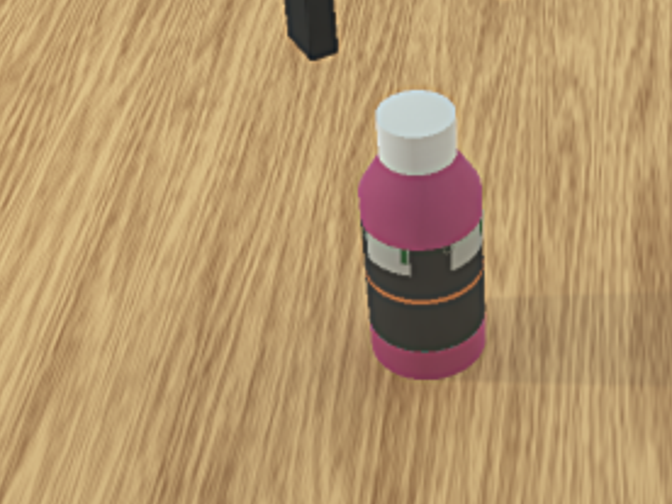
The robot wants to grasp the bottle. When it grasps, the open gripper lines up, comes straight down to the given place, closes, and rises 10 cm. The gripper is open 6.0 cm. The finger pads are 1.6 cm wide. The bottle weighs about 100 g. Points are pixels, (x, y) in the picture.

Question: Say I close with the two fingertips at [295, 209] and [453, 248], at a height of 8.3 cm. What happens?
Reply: The fingers miss it, and close on air.
